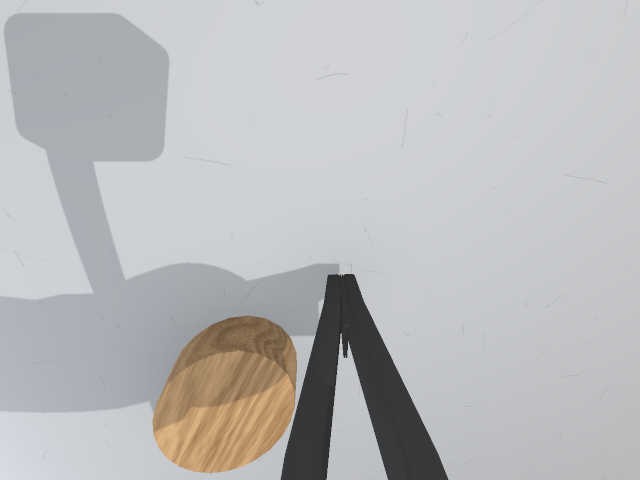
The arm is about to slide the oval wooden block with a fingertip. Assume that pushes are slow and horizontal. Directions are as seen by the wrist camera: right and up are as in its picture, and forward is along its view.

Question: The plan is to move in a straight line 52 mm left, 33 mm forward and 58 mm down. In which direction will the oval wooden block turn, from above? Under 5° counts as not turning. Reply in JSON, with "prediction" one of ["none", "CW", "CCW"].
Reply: {"prediction": "none"}
